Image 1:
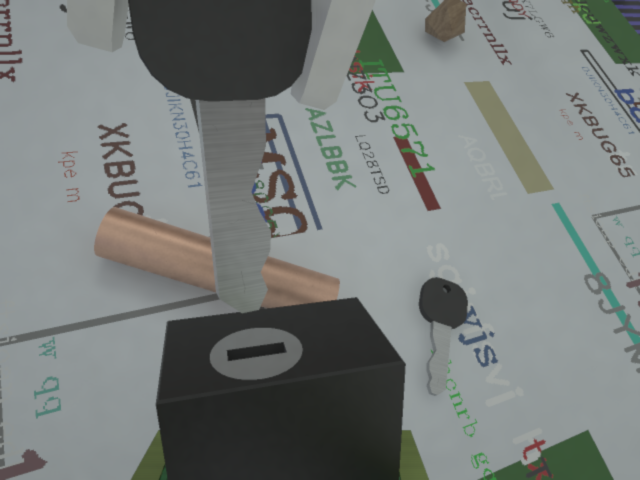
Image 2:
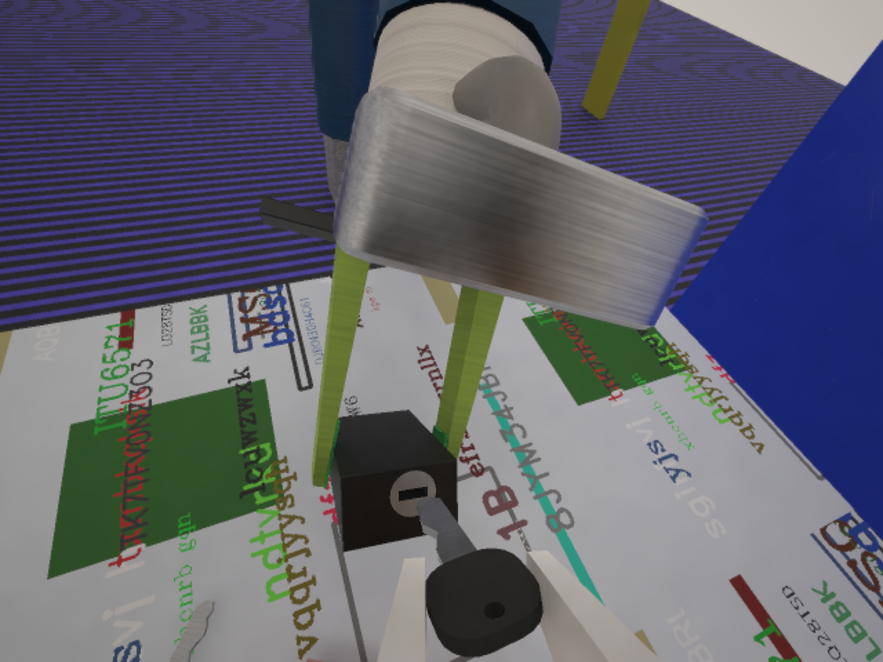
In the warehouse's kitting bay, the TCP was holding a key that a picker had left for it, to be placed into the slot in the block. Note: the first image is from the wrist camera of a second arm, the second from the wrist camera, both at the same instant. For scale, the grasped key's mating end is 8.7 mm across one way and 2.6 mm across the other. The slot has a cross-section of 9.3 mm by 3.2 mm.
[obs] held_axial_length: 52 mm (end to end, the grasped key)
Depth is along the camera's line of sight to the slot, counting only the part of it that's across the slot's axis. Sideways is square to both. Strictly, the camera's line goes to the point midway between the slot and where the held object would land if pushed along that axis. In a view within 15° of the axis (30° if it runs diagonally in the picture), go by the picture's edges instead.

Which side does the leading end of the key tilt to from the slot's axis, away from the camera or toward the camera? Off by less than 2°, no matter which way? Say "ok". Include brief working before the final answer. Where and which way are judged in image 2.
If it were straight, the key would be seen about 31° from end-on
It's seen about 31° from end-on
Its tail end leans 31 - 31 = 0°
Answer: ok
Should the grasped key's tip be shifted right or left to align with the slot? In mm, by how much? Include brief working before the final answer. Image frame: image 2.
Leading end at [423, 502], slot at [413, 493]
Gap along the axis ≈ 8.5 mm
Pushed straight in, it lands at [416, 489]
Its miss has a component of 4.2 px right
Scale that way ≈ 3.33 px/mm
Offset = 4.2 / 3.33 = 1.3 mm
Answer: 1.3 mm left
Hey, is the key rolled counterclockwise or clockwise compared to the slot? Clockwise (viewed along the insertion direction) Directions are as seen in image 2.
Counterclockwise
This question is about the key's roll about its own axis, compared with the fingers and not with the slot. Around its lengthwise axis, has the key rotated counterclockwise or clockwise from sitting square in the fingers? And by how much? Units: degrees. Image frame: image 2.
9° counterclockwise
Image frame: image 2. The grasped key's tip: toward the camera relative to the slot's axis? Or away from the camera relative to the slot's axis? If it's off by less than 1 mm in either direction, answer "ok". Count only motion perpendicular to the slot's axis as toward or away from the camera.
ok
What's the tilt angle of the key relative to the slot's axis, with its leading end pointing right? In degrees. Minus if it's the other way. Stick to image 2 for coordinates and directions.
0
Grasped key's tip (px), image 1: [248, 307]
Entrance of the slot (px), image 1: [256, 351]
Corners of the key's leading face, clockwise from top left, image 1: [237, 305], [254, 302], [259, 309], [241, 313]
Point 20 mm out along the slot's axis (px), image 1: [248, 233]
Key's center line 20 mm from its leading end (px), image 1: [237, 177]
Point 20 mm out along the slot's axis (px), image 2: [432, 526]
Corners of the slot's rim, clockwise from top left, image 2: [398, 491], [427, 486], [427, 496], [398, 501]
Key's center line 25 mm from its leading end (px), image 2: [453, 551]
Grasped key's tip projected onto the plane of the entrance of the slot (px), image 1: [251, 356]
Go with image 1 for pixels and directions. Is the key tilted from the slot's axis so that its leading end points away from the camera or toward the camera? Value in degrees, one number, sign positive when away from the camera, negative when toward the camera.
0
